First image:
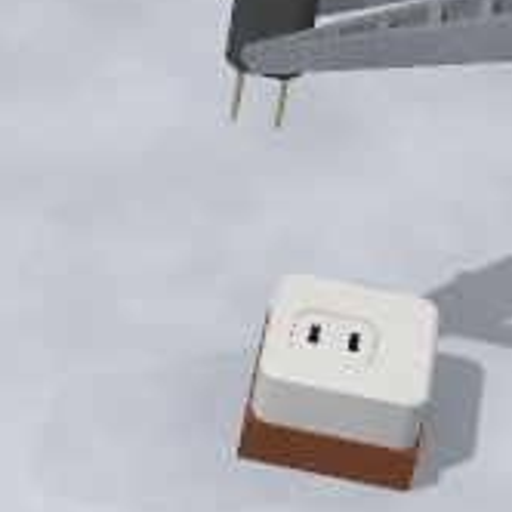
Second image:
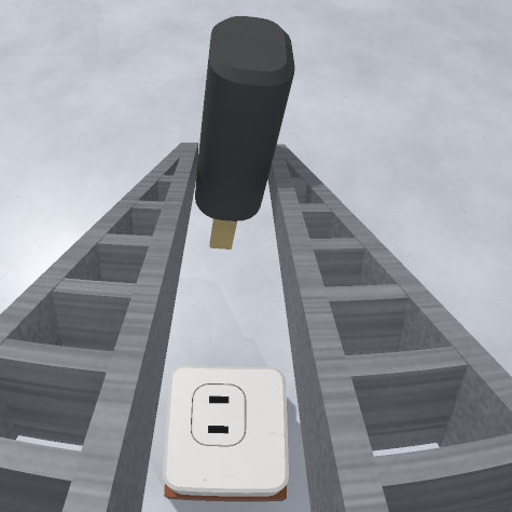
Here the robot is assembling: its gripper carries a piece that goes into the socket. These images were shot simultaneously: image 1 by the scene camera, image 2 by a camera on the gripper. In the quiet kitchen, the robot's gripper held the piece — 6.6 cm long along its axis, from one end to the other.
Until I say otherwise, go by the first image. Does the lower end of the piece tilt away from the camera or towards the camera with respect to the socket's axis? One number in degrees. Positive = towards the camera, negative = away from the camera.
5.9

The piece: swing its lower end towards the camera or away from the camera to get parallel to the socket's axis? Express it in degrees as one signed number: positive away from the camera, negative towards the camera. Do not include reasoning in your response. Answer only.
5.9

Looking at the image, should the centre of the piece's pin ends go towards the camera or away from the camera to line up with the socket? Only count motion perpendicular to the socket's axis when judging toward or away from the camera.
Towards

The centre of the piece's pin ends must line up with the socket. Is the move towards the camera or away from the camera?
Towards

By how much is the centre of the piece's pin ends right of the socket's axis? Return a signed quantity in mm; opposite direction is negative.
-36.0

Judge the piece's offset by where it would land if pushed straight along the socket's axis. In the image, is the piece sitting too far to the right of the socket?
No

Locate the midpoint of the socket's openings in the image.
[334, 338]

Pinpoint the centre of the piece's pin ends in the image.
[256, 118]

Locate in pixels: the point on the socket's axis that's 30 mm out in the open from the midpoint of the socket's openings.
[349, 270]

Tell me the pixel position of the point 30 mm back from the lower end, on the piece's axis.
[271, 30]

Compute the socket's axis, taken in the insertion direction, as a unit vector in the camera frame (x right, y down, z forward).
[-0.12, 0.66, 0.74]

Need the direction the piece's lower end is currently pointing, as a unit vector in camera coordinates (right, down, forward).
[-0.13, 0.74, 0.66]

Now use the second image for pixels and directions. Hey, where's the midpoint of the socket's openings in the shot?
[218, 414]

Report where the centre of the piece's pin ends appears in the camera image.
[220, 229]

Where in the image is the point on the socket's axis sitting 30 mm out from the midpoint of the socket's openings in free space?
[217, 395]

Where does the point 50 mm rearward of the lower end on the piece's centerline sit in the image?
[243, 101]

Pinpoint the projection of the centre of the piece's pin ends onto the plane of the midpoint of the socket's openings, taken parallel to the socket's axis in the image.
[222, 334]

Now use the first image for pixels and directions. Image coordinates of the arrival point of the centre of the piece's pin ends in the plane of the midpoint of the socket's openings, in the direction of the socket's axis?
[222, 313]

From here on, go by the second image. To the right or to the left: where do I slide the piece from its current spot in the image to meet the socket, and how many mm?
To the left, 2.5 mm

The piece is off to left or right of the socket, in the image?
Right

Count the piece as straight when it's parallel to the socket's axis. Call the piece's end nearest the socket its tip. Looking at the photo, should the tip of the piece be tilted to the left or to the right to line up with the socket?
To the right.

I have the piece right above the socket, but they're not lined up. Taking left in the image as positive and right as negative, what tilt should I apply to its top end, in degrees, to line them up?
5.9°
